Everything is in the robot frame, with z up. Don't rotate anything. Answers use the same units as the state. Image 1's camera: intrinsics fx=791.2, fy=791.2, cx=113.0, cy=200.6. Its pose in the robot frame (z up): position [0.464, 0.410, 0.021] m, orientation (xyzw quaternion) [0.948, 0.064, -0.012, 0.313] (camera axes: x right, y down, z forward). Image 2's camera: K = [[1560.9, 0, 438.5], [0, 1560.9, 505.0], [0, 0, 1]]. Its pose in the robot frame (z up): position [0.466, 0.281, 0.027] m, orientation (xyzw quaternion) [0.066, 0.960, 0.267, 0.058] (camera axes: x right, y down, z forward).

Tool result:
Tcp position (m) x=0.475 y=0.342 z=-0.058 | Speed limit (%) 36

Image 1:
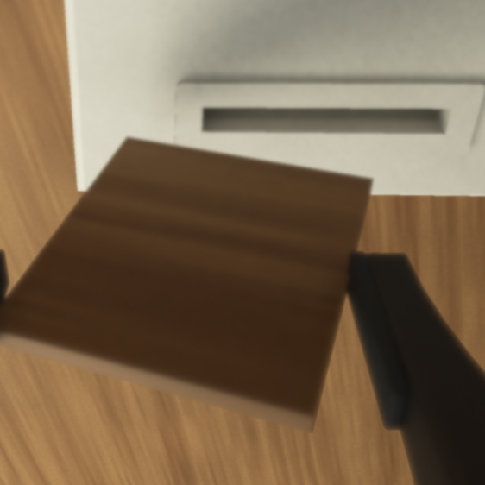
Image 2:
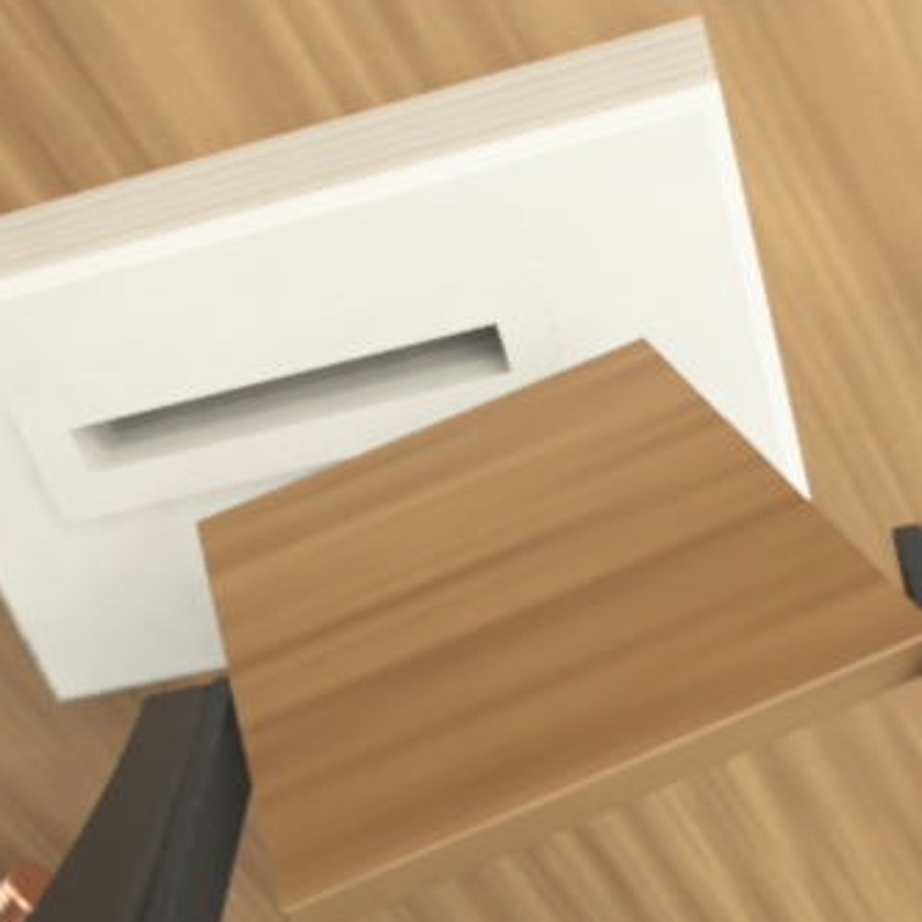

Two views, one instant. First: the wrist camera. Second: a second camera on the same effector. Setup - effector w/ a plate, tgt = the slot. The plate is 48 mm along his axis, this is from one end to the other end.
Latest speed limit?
36%
